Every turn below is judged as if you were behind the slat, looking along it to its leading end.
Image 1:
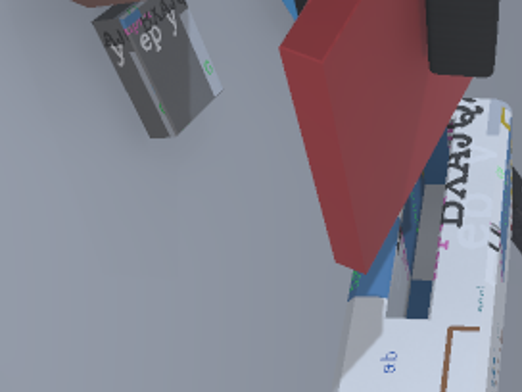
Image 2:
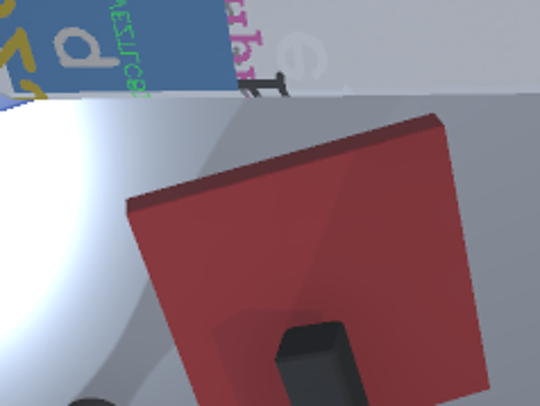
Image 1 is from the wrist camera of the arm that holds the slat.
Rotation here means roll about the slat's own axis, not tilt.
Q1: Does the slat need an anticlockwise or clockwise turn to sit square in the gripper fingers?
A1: Anticlockwise

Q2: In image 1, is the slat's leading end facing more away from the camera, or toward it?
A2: Away
